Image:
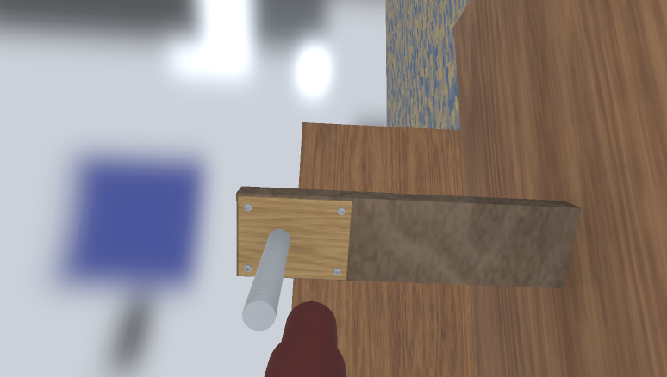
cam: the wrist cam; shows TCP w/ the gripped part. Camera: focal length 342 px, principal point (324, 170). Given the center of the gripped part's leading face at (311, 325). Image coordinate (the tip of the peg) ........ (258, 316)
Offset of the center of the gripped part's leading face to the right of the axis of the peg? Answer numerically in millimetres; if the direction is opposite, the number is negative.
+18.5
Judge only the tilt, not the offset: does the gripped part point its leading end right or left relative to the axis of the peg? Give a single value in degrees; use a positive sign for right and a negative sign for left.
+3
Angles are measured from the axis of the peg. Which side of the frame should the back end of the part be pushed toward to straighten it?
Right
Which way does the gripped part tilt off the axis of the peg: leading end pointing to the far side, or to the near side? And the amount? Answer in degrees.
9 degrees to the far side
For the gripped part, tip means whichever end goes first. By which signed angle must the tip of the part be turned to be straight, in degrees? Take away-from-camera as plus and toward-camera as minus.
-9°
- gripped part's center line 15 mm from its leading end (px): (308, 351)
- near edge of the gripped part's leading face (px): (315, 301)
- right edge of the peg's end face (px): (275, 318)
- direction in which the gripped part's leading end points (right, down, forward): [0.02, -0.06, 1.00]
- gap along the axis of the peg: 3.8 mm
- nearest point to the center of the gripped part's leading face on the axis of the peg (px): (257, 323)
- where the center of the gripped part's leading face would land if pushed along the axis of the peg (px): (311, 318)
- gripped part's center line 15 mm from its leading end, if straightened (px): (310, 358)
